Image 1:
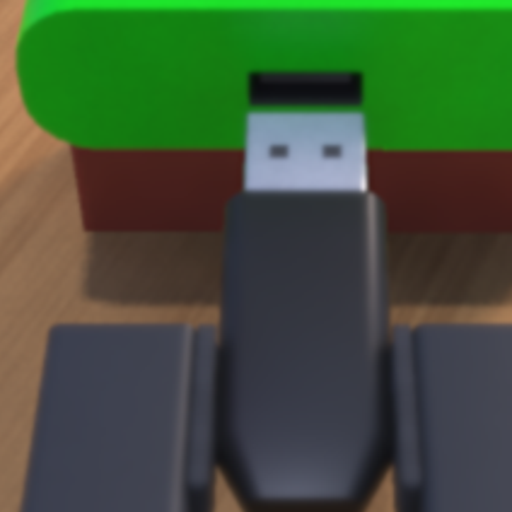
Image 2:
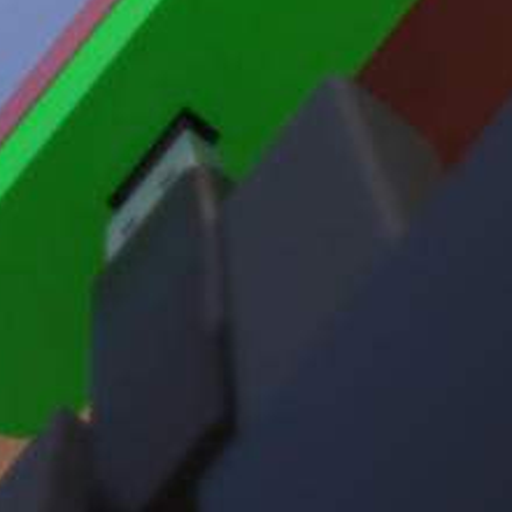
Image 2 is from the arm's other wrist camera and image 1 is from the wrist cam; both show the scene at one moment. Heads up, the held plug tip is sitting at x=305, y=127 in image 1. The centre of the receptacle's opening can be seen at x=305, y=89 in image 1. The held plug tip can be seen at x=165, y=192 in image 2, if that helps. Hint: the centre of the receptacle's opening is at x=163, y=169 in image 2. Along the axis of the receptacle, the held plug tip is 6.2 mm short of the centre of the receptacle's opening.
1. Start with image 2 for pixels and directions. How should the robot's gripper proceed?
Swing the held plug's back end 2.2° to the left and 2.0° nearer to the camera, pivoting on its tip. Then guide it straight in.
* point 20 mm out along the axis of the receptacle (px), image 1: x=305, y=221
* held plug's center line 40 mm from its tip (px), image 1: x=304, y=450
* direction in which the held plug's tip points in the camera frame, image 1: [0.00, -0.78, 0.63]
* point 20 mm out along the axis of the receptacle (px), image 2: x=166, y=252
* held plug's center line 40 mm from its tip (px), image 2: x=194, y=435
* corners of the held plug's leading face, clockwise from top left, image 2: x=186, y=127, x=224, y=156, x=143, y=257, x=105, y=228
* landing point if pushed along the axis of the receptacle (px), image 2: x=164, y=169
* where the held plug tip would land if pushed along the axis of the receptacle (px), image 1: x=305, y=89
